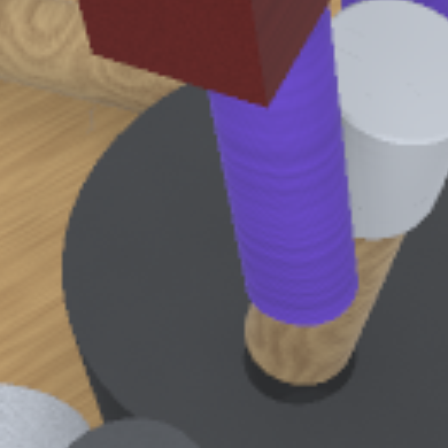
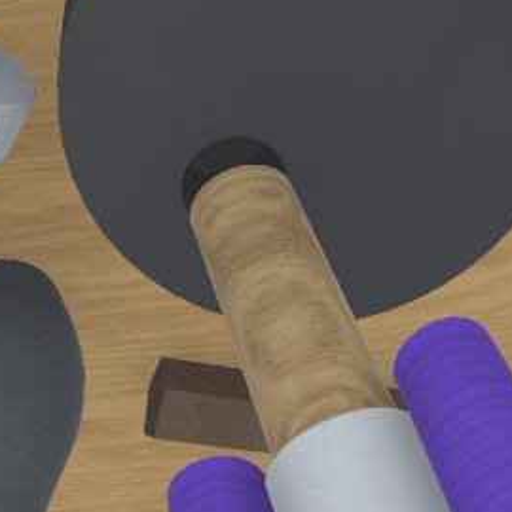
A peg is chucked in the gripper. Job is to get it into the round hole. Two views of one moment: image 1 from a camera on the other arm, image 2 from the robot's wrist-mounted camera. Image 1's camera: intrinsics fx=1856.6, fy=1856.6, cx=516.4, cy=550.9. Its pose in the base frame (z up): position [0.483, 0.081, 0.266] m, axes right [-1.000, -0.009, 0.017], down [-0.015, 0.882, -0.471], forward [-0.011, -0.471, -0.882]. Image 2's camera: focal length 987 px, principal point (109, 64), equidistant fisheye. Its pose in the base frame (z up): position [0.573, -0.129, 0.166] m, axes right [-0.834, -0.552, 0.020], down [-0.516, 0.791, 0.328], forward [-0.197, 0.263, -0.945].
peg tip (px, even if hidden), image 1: (297, 341)
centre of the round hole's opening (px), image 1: (300, 356)
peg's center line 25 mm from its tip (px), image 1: (326, 263)
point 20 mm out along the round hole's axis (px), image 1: (288, 280)
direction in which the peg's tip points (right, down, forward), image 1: [-0.28, 0.34, 0.90]
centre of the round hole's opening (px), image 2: (235, 186)
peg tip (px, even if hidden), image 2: (238, 198)
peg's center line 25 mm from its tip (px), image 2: (285, 312)
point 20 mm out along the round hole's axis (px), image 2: (253, 247)
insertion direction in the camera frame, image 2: [-0.02, -0.33, 0.94]
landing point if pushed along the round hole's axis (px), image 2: (234, 186)
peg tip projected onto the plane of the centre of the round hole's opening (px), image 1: (299, 356)
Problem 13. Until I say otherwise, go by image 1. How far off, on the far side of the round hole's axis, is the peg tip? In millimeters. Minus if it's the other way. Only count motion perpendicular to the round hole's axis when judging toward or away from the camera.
0
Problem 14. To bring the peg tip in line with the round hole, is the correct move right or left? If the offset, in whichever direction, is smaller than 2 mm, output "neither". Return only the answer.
neither
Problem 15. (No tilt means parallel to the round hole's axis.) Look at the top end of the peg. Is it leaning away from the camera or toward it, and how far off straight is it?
Toward the camera, 9.9 degrees
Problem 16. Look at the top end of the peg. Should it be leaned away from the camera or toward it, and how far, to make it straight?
Away from the camera, 9.9 degrees
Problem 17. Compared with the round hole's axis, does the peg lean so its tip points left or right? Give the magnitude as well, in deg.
13.5 degrees left
